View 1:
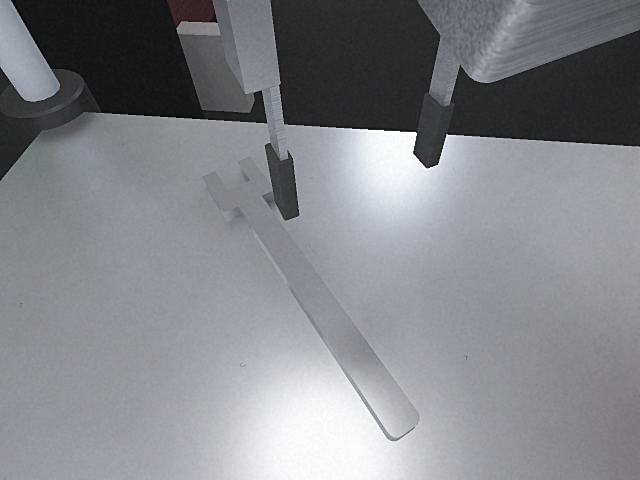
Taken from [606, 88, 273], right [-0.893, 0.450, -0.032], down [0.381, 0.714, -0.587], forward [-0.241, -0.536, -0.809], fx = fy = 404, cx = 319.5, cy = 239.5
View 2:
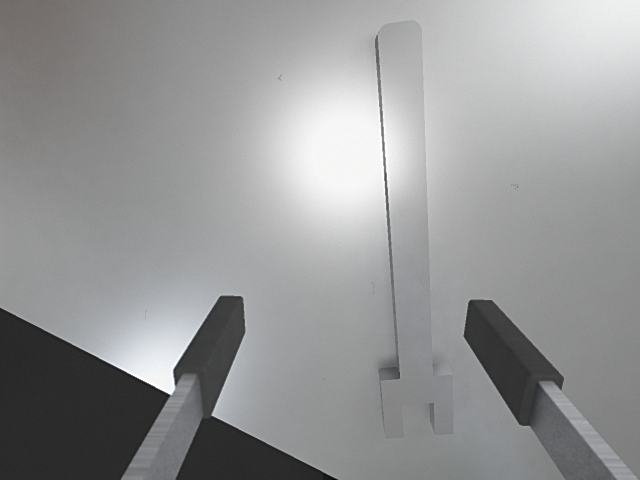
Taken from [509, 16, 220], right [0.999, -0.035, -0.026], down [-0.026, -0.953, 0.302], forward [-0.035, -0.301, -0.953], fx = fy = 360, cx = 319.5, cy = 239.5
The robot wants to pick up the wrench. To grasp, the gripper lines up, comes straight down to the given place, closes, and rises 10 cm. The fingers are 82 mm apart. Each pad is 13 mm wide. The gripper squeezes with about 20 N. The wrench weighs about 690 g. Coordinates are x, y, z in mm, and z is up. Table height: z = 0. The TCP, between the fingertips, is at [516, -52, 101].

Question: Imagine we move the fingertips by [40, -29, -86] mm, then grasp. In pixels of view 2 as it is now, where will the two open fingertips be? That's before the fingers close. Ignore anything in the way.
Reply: [343, 286] and [476, 288]

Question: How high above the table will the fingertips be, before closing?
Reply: 15 mm

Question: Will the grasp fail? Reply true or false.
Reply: true

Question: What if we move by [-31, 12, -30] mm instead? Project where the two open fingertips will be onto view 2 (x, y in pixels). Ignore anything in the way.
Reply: [189, 259] and [372, 261]

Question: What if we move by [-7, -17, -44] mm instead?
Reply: [253, 301] and [416, 303]

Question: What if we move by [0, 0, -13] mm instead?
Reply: [252, 298] and [453, 302]

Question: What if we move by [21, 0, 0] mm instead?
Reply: [301, 313] and [523, 317]

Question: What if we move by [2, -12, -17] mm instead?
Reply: [260, 319] and [453, 323]

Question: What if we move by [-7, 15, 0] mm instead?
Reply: [220, 278] and [447, 281]

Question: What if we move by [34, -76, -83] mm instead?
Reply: [335, 354] and [462, 356]

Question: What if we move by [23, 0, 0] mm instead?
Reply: [305, 314] and [527, 318]
